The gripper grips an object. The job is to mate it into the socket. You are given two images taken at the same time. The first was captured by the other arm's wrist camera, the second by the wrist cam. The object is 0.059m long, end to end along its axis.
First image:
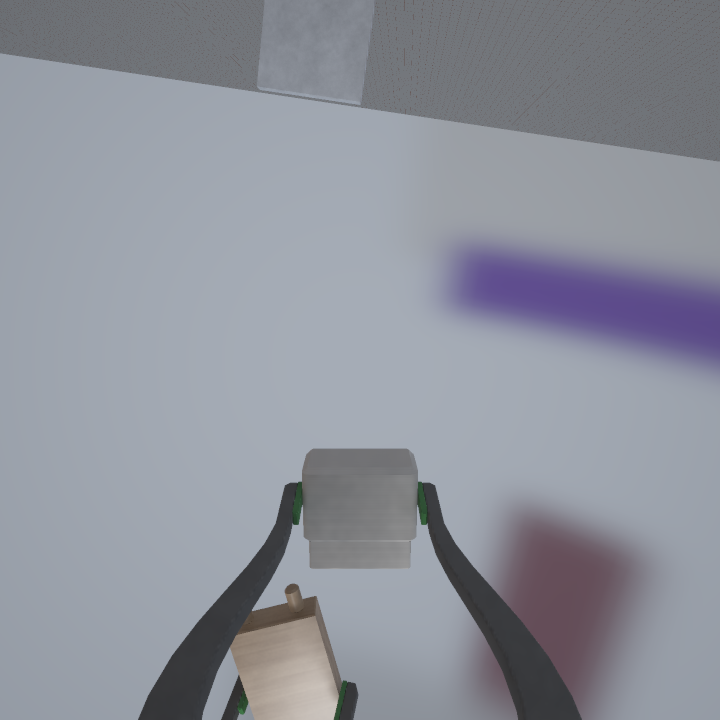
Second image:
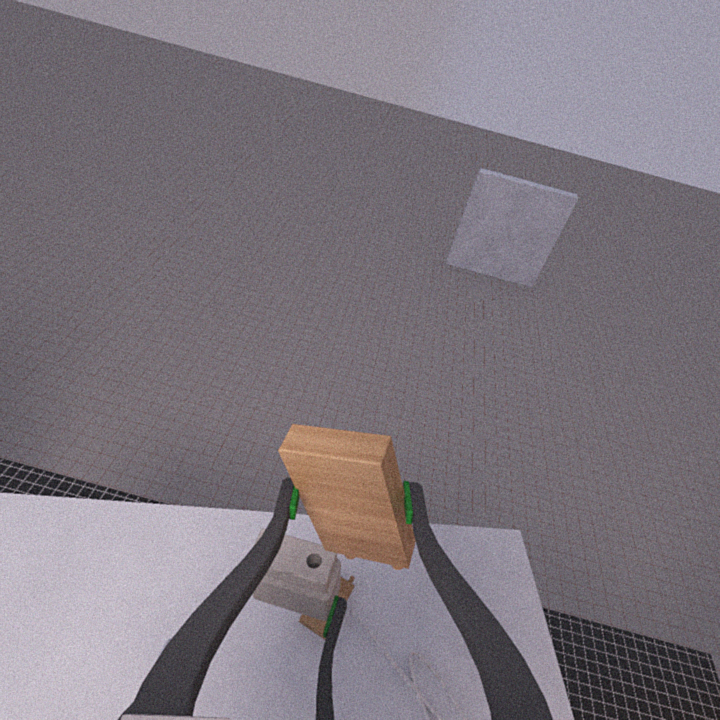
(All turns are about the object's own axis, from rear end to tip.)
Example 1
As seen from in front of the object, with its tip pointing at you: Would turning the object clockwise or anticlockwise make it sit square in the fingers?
Clockwise

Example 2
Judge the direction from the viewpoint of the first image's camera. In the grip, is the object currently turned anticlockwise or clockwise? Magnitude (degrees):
Anticlockwise, 17.1°

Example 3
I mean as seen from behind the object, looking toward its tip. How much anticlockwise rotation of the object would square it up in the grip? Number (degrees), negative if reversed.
17.1

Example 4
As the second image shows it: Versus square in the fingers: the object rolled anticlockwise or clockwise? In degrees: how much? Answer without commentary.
Clockwise, 17.1°
